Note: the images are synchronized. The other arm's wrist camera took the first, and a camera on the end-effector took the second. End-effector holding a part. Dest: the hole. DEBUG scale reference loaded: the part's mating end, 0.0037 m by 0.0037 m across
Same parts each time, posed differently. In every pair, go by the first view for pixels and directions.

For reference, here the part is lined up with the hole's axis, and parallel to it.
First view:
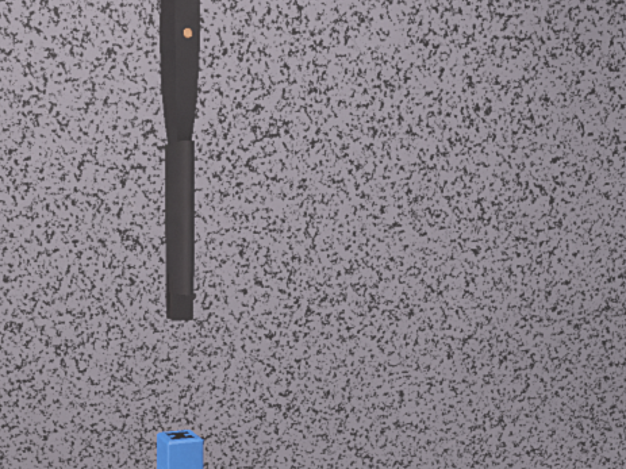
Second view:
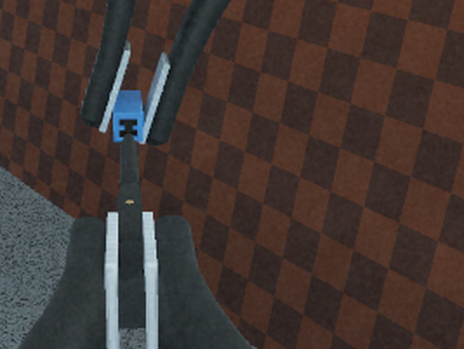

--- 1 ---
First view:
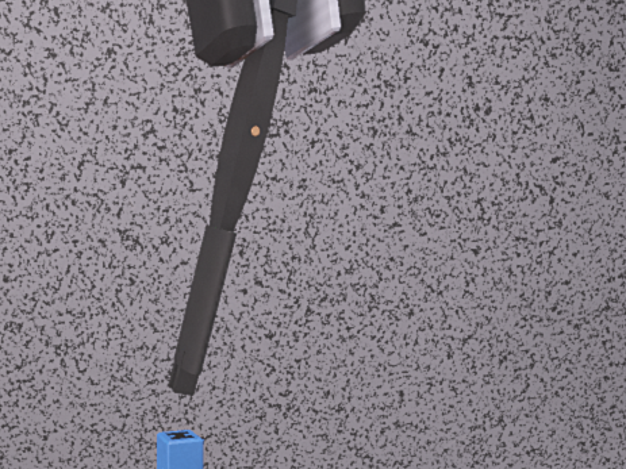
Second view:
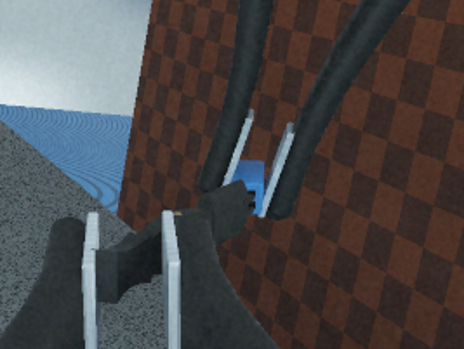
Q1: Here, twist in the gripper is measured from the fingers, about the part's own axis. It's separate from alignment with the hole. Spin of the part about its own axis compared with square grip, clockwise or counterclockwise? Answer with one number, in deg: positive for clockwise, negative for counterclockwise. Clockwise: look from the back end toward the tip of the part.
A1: 2
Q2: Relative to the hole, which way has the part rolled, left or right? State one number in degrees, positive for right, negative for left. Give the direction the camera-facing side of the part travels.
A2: 0
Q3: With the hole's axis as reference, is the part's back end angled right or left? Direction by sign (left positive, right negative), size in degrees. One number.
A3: -14
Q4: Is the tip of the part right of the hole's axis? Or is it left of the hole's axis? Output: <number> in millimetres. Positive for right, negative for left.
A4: 0.2
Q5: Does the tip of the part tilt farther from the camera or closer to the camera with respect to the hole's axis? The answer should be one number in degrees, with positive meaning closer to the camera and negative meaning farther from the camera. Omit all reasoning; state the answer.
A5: -2
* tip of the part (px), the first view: [180, 391]
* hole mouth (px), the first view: [179, 435]
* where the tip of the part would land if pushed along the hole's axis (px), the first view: [180, 437]

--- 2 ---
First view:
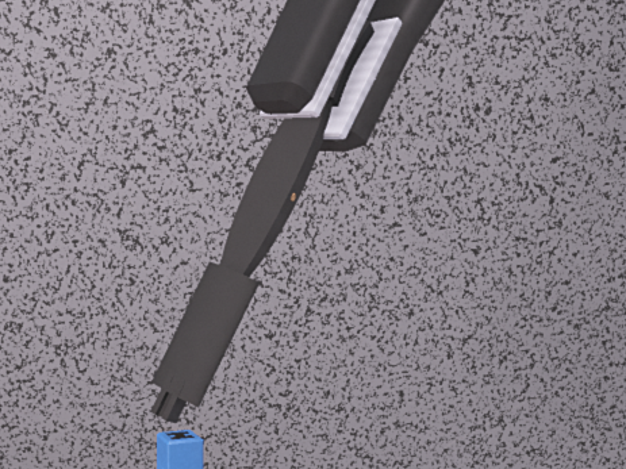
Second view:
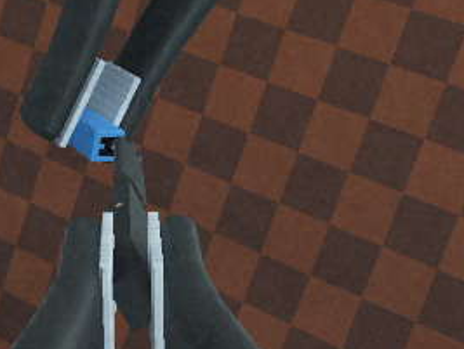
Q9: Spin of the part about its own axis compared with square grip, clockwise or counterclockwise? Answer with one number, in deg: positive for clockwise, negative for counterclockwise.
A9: -27
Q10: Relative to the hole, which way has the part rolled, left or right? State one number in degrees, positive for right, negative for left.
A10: 38
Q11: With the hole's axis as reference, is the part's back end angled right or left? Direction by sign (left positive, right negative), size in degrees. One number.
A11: -26
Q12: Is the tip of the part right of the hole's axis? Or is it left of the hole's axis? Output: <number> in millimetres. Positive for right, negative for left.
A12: -2.9
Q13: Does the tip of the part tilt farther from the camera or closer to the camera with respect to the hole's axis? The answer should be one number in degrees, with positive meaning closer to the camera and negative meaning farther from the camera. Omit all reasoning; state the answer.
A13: 9
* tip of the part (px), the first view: [163, 417]
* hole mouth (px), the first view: [179, 435]
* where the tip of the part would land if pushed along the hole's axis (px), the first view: [163, 436]

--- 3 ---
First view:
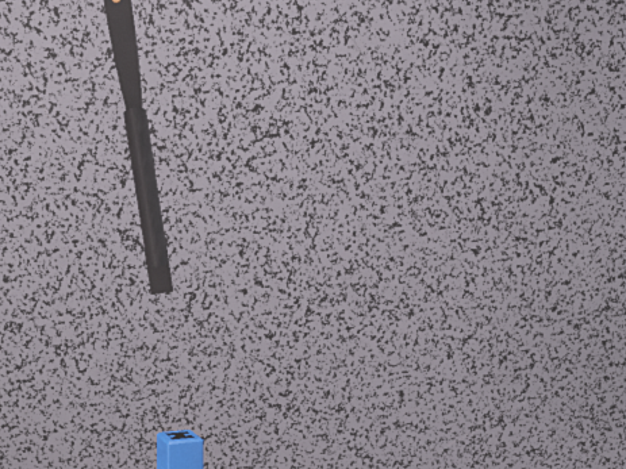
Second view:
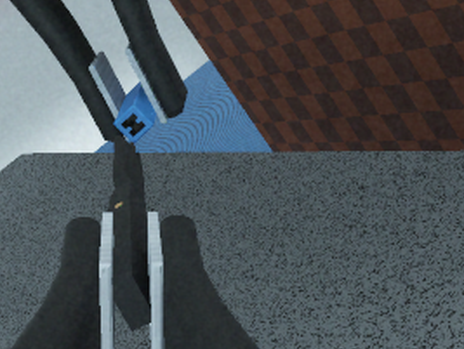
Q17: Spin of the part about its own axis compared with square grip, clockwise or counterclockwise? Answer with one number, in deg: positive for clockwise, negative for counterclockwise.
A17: -26
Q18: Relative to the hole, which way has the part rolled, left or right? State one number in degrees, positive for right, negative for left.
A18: -18
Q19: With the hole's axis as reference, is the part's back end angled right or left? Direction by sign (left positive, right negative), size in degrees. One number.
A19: 8
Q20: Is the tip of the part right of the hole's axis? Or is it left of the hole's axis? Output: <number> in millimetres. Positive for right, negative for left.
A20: -2.9
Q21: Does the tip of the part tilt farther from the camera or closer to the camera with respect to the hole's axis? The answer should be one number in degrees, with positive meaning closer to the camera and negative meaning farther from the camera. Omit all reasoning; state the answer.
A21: 0
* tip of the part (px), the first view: [162, 292]
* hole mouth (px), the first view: [179, 435]
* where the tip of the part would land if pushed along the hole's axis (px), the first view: [163, 437]
